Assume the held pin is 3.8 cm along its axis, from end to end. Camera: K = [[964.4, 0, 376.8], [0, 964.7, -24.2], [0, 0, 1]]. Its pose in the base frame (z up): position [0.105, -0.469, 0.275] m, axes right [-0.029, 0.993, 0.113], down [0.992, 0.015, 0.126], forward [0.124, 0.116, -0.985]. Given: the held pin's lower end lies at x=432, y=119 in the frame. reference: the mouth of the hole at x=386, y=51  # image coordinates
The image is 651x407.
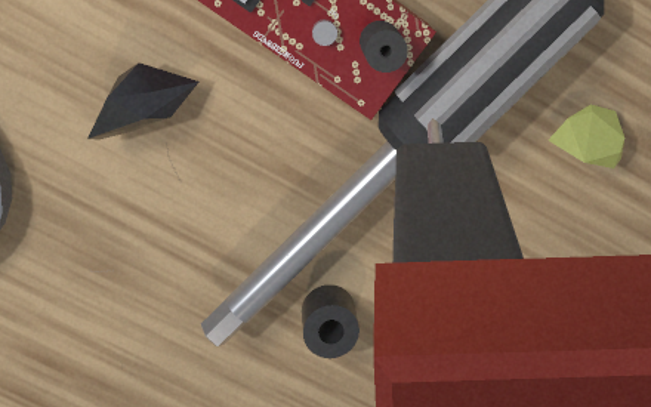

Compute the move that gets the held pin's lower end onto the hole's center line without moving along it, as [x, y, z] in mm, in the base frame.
[0.5, -0.7, 0.0]
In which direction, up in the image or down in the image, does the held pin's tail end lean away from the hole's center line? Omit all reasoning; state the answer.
down
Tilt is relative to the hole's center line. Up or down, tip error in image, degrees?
Up 7°
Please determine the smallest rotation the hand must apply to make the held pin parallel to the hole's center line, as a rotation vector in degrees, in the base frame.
[-7, -7, 0]
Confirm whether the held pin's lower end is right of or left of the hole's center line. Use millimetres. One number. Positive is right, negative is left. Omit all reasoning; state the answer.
0.7
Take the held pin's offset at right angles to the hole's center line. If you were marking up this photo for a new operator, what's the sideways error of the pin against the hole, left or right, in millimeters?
Right, 0.7 mm
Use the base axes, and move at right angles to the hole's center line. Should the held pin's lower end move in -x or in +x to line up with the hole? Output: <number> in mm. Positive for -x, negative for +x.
-0.5
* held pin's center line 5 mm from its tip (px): x=434, y=130
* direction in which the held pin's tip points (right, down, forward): [0.01, -0.24, 0.97]
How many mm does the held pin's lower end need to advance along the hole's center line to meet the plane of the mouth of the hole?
Hard to tell when looking along the axis: about 41 to 66 mm. A look from the side would settle it.
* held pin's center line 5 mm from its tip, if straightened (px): x=437, y=127
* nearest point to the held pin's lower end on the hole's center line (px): x=429, y=122
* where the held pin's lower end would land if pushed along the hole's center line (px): x=389, y=49
